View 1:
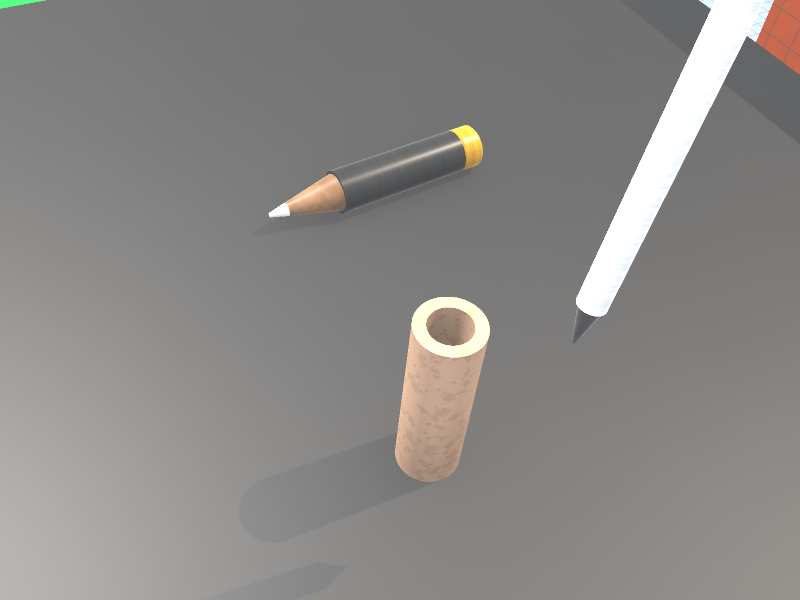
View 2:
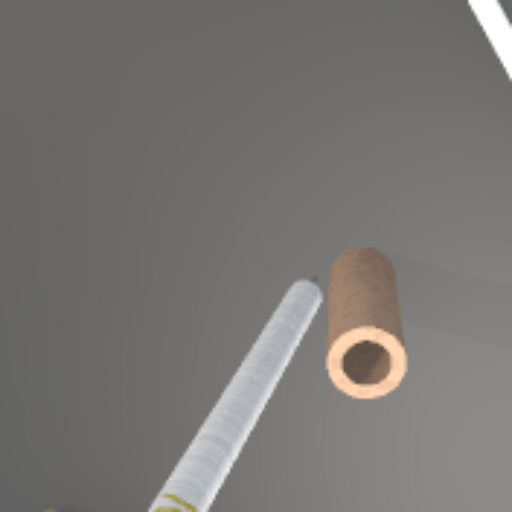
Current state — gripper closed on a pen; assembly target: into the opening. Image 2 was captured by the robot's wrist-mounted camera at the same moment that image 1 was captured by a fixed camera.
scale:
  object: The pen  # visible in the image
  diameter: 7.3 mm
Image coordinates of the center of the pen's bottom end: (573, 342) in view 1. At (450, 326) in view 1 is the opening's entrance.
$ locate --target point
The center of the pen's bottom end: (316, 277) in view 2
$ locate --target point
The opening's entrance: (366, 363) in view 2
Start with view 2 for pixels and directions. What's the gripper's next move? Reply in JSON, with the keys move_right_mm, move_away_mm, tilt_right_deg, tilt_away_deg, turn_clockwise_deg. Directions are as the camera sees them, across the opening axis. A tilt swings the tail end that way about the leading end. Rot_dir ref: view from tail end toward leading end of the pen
{"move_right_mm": 11.8, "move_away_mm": 26.7, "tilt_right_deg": 10, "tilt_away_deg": 0, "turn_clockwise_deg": 0}
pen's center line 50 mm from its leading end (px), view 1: (661, 160)
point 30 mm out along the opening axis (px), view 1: (466, 239)
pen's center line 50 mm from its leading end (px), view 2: (261, 370)
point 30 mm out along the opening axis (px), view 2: (369, 421)
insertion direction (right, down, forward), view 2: [0.00, -0.25, 0.97]
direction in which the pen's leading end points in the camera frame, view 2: [0.18, -0.24, 0.95]
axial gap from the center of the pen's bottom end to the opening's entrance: 11 mm
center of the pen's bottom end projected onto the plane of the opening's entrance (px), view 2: (317, 261)
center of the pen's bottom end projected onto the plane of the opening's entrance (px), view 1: (563, 370)
